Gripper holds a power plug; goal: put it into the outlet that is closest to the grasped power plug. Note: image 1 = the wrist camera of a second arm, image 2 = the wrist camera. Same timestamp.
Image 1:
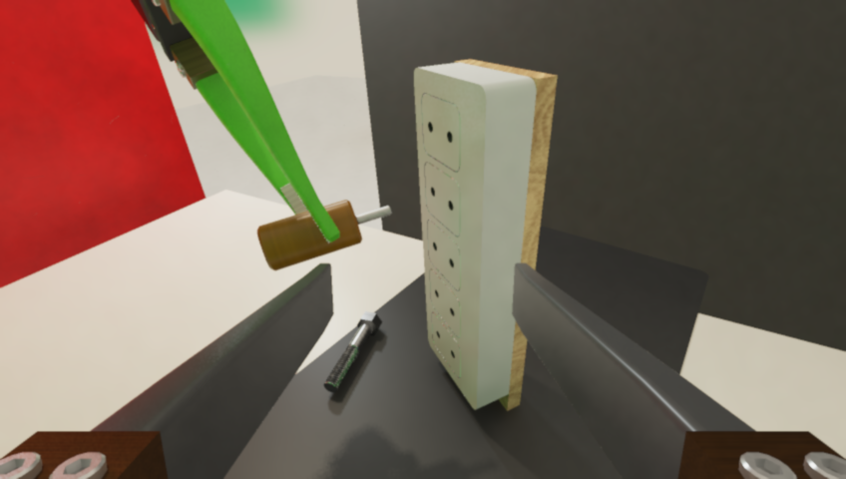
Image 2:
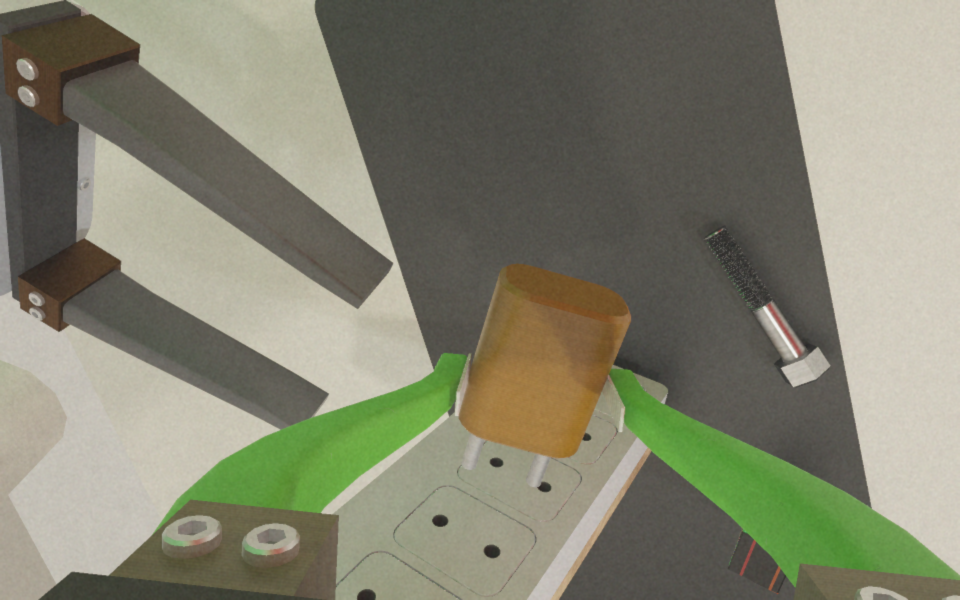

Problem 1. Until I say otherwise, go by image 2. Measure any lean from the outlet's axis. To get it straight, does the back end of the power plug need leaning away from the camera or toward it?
Toward the camera

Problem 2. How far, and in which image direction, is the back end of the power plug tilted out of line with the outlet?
9° to the right

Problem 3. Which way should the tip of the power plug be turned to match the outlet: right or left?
Right

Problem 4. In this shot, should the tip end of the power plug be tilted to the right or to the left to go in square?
It should be tilted to the right.

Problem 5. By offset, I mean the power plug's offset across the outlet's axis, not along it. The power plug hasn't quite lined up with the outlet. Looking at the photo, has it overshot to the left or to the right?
It has overshot to the right.

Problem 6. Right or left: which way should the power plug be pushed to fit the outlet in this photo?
It should be pushed to the left.

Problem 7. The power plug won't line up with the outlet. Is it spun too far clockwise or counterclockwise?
It's spun 28° too far counterclockwise.

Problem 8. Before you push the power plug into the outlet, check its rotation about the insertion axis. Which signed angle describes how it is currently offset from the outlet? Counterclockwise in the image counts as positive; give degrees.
+28°

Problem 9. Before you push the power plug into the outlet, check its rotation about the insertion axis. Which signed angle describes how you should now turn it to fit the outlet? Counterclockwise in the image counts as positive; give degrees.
-28°
